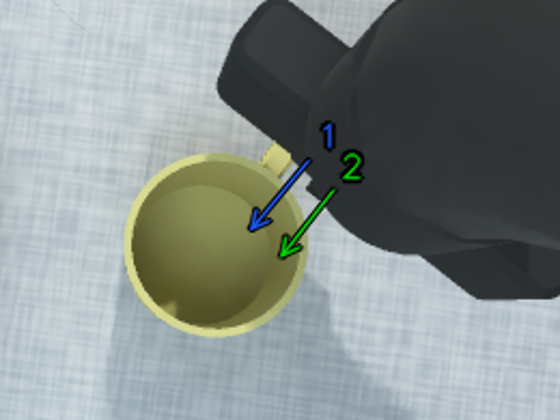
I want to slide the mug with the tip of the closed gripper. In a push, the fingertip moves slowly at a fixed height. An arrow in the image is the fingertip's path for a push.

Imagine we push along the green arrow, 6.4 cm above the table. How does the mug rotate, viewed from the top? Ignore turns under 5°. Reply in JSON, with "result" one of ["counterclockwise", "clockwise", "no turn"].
{"result": "clockwise"}

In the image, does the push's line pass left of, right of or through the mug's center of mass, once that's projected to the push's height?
Right of it

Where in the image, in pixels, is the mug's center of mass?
(213, 241)

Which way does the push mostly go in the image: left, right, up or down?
down
